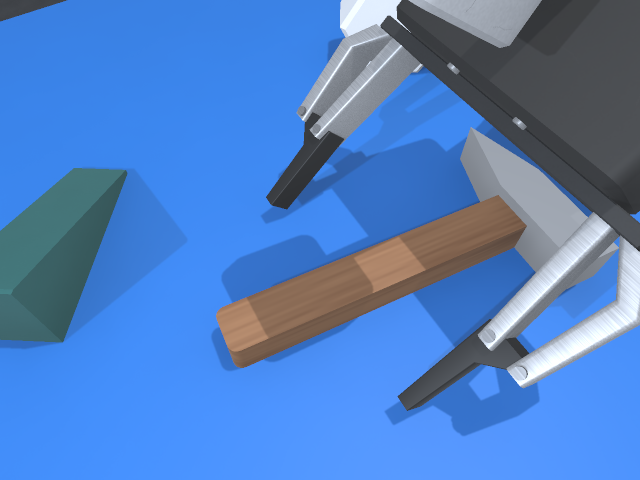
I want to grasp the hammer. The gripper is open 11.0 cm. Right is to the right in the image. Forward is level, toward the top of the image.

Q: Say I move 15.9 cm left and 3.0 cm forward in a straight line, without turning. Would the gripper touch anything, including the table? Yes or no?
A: Yes
